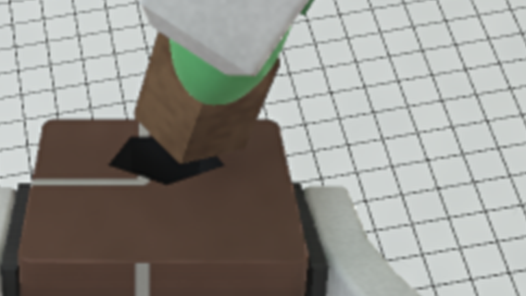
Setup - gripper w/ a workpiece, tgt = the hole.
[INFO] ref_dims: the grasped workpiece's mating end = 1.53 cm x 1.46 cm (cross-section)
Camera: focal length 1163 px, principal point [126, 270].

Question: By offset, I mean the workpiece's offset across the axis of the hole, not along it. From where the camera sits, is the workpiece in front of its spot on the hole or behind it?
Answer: in front
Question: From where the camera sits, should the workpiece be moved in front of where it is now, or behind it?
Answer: behind
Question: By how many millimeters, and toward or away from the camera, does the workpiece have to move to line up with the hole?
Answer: 1.3 mm away from the camera.
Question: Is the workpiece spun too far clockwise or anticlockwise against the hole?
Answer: clockwise
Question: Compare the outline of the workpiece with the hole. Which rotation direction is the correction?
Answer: Counterclockwise
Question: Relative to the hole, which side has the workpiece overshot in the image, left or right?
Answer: Right
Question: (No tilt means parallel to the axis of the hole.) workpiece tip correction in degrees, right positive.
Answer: 13
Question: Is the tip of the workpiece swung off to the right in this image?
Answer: No.
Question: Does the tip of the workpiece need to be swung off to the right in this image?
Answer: Yes.
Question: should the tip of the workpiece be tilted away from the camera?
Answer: no
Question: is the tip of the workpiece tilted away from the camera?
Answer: yes
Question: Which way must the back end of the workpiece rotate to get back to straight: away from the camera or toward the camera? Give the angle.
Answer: Away from the camera, 23°
